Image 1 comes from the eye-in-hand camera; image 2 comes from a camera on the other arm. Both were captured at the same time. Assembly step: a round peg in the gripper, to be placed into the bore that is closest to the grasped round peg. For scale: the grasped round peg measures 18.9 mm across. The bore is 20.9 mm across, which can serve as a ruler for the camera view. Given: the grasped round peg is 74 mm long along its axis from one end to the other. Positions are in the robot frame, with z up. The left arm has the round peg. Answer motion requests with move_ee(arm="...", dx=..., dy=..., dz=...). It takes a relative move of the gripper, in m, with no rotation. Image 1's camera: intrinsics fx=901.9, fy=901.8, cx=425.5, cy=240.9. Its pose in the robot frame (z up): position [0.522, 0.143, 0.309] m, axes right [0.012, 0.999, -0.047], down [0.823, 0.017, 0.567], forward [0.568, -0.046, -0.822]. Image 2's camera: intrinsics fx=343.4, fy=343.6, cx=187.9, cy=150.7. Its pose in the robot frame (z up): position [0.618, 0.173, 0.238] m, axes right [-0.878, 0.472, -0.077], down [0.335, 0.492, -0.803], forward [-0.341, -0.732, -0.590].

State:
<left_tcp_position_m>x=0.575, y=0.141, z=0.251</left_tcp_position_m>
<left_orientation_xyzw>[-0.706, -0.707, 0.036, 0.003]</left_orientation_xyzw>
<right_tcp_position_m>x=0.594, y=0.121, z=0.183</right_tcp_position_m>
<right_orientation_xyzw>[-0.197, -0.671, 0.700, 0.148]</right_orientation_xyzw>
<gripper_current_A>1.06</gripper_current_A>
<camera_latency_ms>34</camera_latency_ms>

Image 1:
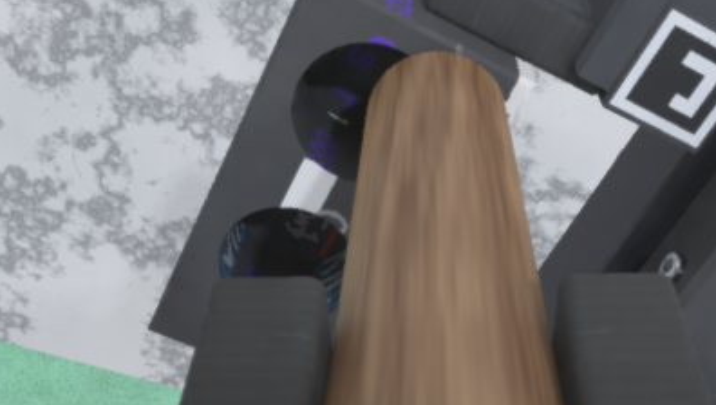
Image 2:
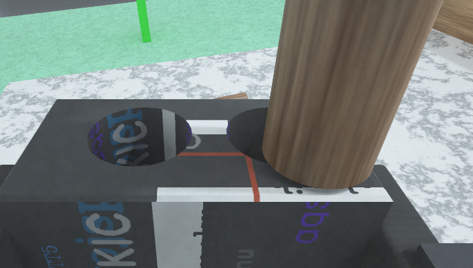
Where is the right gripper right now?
x=0.594, y=0.121, z=0.183
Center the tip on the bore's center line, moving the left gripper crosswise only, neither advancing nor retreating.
move_ee(arm="left", dx=0.000, dy=-0.009, dz=0.000)
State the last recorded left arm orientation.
[-0.706, -0.707, 0.036, 0.003]
